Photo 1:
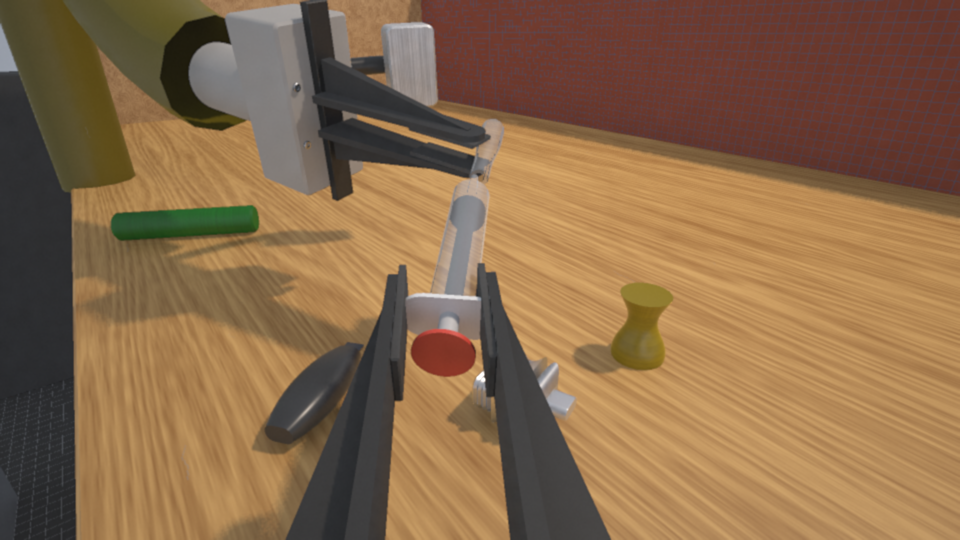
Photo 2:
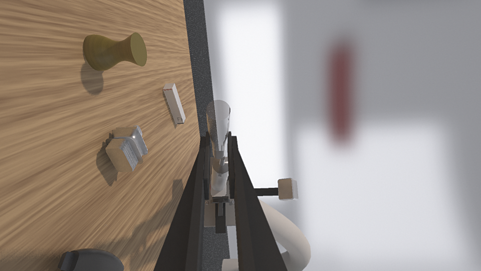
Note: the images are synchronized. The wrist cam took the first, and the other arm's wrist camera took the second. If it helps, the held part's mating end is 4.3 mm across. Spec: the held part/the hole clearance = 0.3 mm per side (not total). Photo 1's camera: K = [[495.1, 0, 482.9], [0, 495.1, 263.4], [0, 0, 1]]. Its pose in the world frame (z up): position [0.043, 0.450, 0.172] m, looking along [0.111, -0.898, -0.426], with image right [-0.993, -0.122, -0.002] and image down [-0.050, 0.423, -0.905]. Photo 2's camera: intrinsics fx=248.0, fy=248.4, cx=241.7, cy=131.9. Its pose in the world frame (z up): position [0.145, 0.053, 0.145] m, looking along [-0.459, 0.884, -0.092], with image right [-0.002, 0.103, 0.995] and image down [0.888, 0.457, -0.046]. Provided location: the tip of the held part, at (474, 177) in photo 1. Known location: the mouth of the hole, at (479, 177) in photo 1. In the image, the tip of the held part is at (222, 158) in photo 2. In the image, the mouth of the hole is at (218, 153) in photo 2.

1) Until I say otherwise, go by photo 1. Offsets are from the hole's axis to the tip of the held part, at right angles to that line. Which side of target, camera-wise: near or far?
Near.

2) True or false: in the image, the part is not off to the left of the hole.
False

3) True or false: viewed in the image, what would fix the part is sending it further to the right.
True

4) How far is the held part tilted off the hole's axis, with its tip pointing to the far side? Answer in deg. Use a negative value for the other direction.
-2

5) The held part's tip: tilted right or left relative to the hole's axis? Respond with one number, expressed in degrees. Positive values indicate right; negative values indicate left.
-3

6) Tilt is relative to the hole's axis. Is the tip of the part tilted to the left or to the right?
The tip is tilted to the left.
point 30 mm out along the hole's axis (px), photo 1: (469, 209)
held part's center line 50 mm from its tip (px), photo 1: (463, 241)
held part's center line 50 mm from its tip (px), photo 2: (220, 174)
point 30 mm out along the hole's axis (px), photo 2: (219, 166)
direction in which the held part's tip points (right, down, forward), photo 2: [0.12, -0.41, -0.90]
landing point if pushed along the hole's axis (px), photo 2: (222, 155)
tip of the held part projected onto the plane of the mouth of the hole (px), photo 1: (476, 171)
